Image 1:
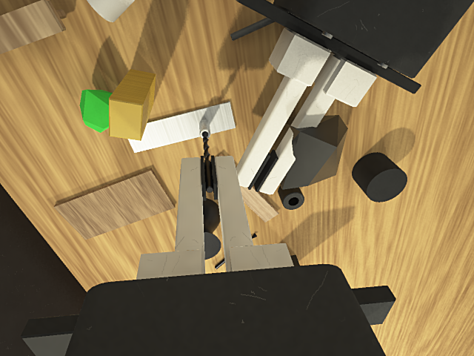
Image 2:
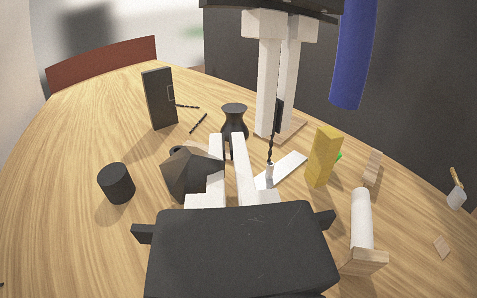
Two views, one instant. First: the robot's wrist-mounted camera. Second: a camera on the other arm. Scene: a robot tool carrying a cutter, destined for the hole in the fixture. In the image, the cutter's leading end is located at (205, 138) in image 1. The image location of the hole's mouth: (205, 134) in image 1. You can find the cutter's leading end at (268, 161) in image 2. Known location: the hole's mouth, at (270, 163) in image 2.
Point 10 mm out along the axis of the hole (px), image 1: (205, 140)
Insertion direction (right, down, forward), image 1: [-0.11, -0.56, 0.82]
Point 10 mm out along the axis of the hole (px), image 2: (271, 155)
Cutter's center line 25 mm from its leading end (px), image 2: (271, 140)
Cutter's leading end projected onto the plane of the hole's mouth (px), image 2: (268, 161)
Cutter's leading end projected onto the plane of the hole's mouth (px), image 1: (205, 138)

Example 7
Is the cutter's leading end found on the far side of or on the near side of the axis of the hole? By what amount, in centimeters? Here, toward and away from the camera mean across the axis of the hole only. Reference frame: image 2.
Far side, 0.22 cm

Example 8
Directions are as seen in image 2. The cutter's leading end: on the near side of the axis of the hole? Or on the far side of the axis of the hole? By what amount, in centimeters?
Far side, 0.22 cm

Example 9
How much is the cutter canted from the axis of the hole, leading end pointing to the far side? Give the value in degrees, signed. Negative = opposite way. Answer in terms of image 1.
0
